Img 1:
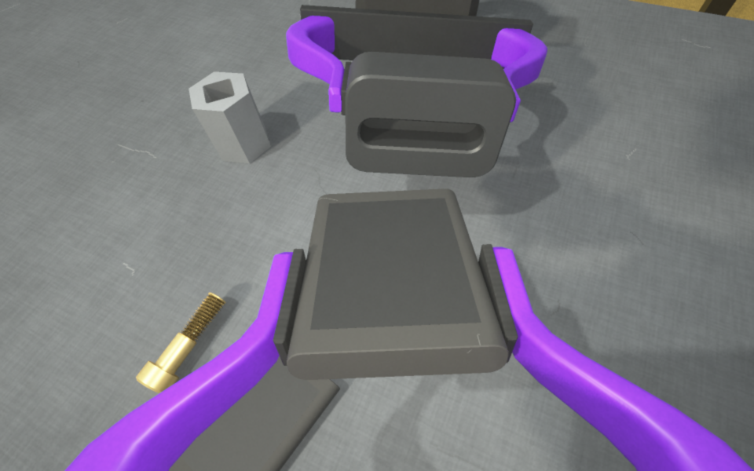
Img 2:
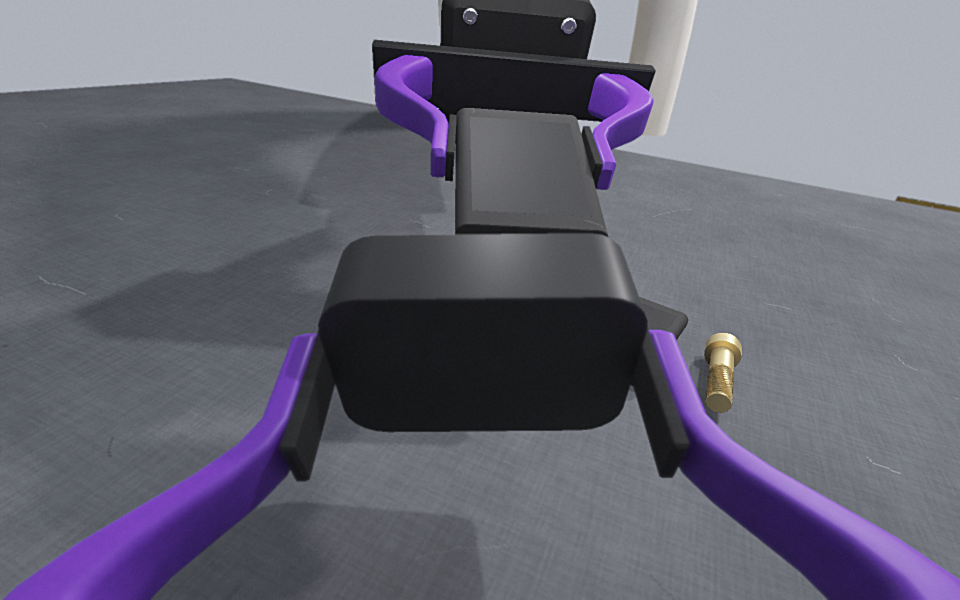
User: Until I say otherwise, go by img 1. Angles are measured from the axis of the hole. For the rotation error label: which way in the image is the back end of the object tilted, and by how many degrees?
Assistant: Right, 2.6°

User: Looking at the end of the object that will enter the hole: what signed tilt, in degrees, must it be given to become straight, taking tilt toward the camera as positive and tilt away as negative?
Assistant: 9.1°

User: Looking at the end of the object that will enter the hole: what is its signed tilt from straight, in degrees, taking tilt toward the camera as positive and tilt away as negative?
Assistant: -9.1°

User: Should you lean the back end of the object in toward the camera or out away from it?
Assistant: away

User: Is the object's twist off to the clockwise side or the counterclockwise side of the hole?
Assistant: counterclockwise

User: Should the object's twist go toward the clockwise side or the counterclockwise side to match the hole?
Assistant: clockwise

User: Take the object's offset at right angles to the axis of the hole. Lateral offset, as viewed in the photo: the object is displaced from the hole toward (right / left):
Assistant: Left

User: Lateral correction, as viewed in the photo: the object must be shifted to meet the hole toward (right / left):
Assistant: Right

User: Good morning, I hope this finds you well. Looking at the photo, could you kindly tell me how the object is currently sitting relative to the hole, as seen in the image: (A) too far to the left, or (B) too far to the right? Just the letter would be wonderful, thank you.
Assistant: A

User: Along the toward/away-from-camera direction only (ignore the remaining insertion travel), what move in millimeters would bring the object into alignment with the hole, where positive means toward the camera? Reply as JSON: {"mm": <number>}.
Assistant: {"mm": 2}

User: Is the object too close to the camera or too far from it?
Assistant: Too far

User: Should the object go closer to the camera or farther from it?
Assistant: Closer
